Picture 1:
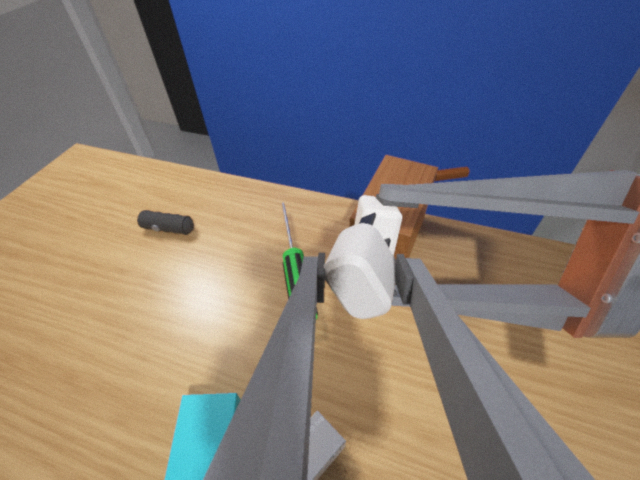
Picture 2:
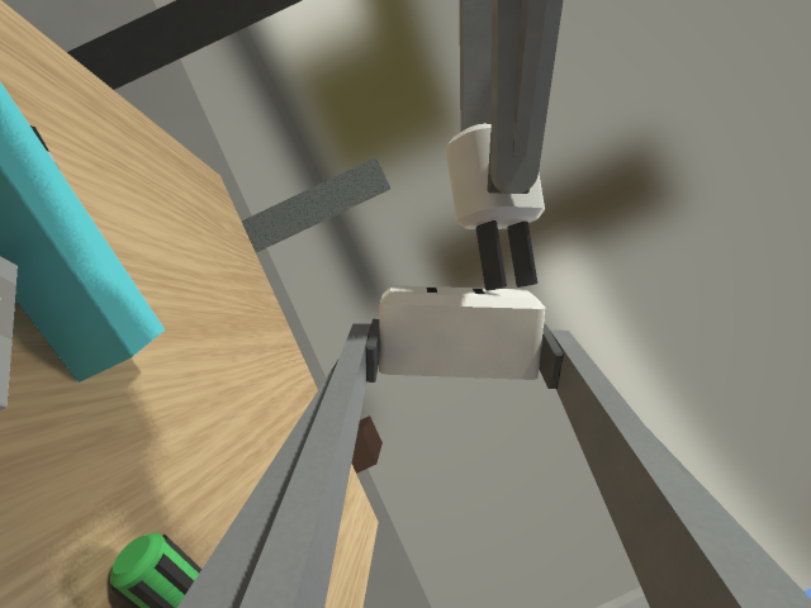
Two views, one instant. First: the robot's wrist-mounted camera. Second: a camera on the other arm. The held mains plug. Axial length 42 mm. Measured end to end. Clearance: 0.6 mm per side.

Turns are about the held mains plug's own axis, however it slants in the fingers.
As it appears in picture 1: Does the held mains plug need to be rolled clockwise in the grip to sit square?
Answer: Yes

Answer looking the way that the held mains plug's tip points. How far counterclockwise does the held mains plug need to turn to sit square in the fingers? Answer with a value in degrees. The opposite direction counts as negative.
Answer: -33

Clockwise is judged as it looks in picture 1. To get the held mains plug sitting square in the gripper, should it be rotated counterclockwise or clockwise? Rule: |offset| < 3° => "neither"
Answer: Clockwise
